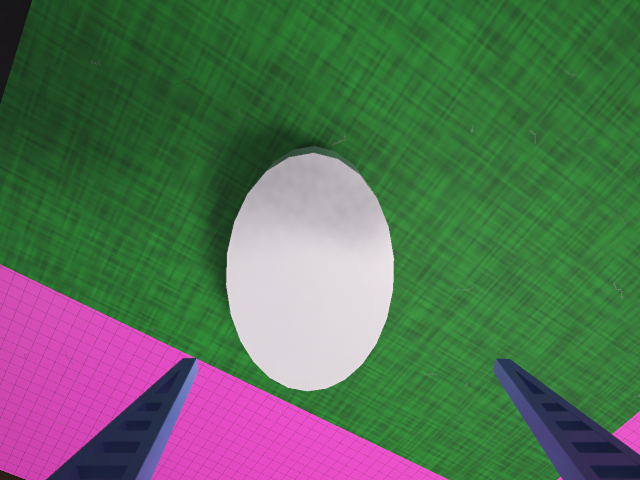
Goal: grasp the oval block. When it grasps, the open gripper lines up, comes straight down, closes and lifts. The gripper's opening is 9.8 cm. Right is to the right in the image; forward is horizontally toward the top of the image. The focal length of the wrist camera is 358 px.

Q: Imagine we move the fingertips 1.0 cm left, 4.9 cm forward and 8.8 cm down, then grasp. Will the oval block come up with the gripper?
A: No.

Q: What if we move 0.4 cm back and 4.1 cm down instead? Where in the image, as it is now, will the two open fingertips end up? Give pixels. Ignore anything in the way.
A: (228, 310) and (449, 311)

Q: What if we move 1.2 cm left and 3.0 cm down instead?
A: (191, 315) and (431, 316)
